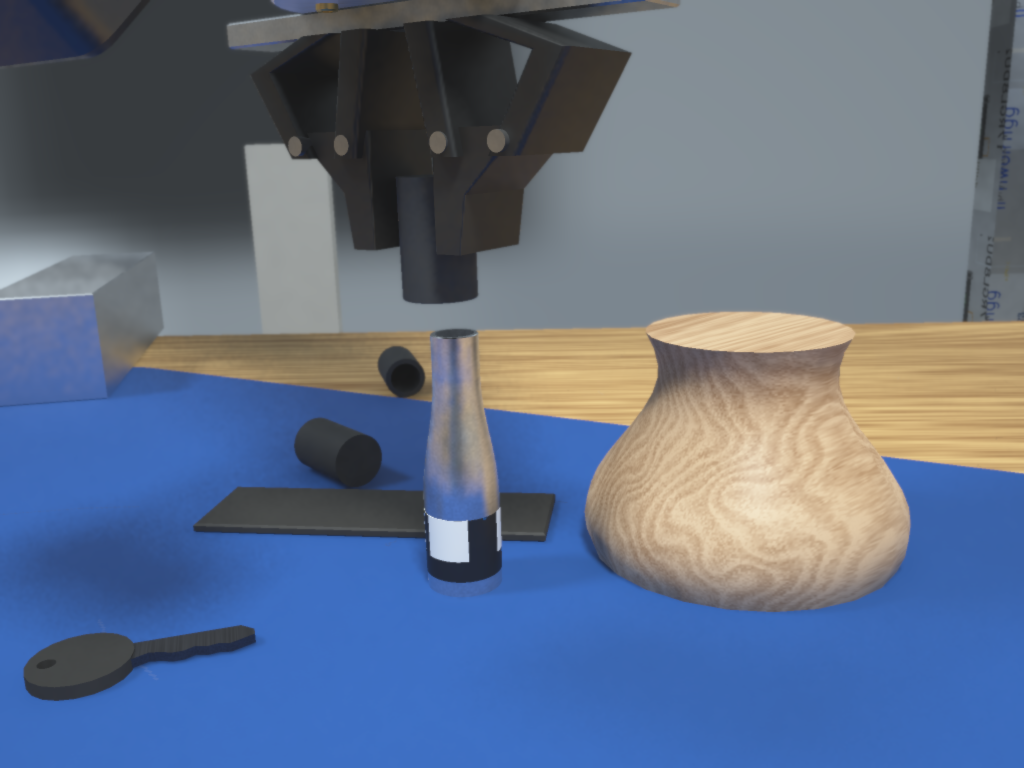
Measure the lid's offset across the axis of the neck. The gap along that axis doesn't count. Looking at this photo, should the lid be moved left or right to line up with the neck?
It should be moved right.

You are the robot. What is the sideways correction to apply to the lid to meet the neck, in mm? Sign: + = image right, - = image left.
+3 mm

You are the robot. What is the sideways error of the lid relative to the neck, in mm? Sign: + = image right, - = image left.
-3 mm

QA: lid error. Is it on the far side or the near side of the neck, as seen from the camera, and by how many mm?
Near side, 3 mm

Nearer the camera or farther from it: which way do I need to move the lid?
Farther from it.
